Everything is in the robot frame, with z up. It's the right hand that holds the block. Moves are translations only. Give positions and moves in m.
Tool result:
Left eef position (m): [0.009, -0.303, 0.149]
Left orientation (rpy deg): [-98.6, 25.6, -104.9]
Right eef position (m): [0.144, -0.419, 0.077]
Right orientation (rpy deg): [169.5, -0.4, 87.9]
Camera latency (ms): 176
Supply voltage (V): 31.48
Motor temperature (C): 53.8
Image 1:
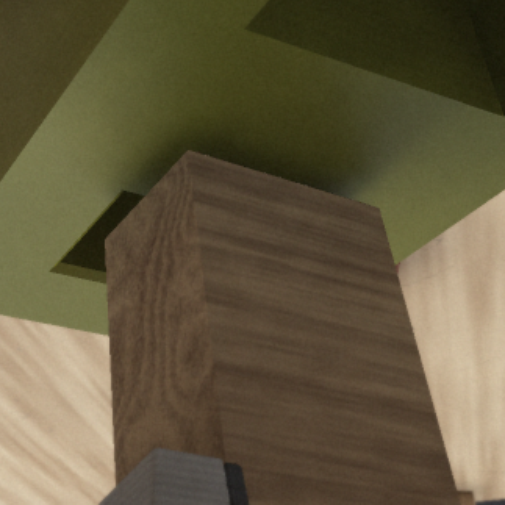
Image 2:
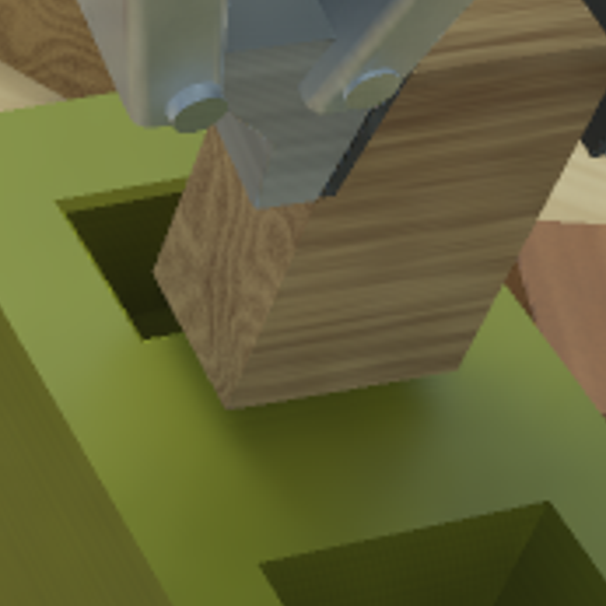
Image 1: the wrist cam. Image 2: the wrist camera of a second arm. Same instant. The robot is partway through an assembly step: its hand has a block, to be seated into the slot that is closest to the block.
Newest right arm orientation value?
[169.5, -0.4, 87.9]
